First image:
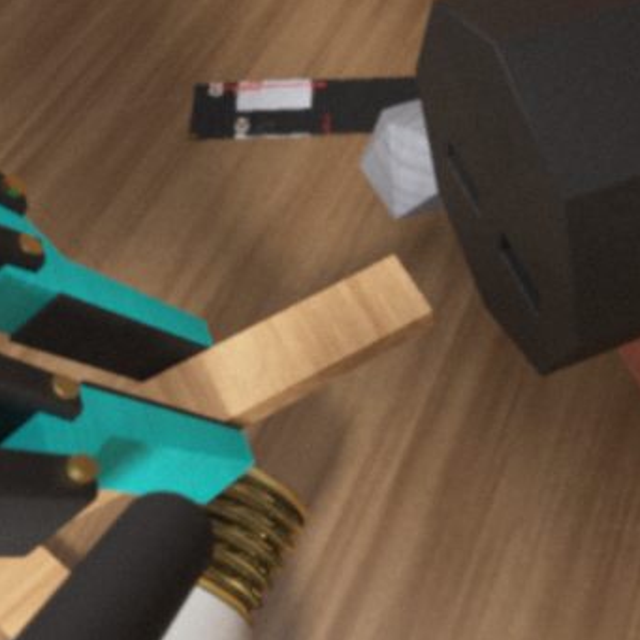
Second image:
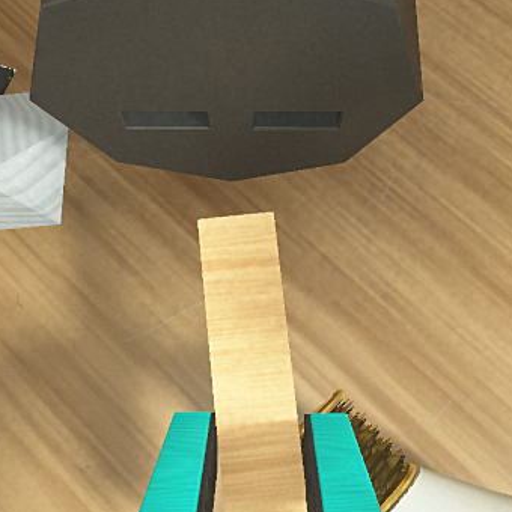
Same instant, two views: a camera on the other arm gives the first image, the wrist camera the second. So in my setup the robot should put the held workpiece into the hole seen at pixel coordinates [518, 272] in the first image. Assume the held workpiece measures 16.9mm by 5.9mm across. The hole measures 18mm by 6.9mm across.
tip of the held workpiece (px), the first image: [415, 289]
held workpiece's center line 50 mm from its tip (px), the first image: [196, 404]
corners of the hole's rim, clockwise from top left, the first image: [500, 229], [539, 296], [536, 316], [499, 250]
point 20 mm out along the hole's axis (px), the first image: [425, 305]
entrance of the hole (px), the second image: [297, 121]
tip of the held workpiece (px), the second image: [235, 218]
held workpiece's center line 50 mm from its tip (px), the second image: [259, 446]
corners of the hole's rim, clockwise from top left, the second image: [255, 112], [341, 112], [337, 129], [255, 128]
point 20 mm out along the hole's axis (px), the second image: [298, 208]
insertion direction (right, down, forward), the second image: [0.01, -0.96, 0.29]
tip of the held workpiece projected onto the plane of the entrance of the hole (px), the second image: [237, 148]
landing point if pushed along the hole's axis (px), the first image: [489, 263]
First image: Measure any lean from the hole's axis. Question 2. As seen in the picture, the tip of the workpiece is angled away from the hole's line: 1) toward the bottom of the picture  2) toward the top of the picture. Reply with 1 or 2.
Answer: 2
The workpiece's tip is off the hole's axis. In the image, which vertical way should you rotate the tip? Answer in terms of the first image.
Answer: Down
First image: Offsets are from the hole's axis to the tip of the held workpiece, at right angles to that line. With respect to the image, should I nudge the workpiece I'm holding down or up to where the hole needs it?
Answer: down
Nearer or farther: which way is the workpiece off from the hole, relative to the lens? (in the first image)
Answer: Farther
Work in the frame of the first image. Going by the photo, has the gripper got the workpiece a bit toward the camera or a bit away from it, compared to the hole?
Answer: A bit away from the camera, 18.1 mm.
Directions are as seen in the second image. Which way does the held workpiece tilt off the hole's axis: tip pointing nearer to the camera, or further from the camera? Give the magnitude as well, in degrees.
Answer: nearer, 5°
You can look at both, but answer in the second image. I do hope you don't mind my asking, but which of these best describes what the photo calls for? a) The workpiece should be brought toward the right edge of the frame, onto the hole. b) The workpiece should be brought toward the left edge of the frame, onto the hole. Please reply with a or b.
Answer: a
